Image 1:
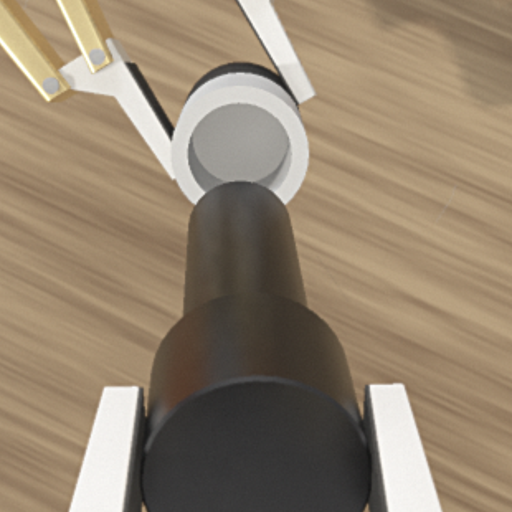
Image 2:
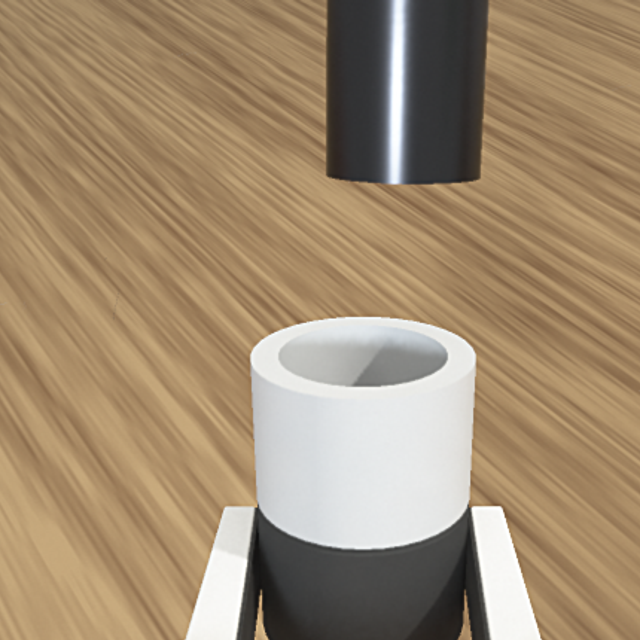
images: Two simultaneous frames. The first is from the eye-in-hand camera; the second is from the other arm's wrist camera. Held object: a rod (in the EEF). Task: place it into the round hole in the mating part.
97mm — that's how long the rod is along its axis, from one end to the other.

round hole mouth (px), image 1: [239, 154]
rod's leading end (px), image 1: [239, 230]
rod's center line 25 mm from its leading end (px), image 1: [242, 274]
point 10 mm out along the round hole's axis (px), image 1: [239, 163]
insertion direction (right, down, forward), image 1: [0.00, -0.27, 0.96]
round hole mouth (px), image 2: [363, 353]
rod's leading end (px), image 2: [402, 176]
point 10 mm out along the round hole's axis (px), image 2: [363, 290]
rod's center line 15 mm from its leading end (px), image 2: [405, 72]
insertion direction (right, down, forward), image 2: [0.00, 0.93, 0.37]
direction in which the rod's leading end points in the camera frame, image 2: [-0.01, 0.96, 0.28]
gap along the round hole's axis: 24.8 mm
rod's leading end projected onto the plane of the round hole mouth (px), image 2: [400, 330]
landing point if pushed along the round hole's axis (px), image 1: [240, 202]

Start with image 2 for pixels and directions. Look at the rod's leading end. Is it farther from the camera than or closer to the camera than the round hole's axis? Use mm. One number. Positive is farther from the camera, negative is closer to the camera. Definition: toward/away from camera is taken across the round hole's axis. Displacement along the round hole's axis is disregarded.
10.5

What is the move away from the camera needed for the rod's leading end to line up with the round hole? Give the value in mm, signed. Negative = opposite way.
-10.5

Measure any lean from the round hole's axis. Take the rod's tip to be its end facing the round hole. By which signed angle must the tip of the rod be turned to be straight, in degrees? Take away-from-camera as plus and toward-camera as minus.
+5.1°

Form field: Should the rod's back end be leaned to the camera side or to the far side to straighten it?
The back end should be leaned 5.1° to the camera side.

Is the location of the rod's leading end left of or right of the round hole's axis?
right

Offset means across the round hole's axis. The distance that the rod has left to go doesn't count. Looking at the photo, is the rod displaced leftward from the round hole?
No
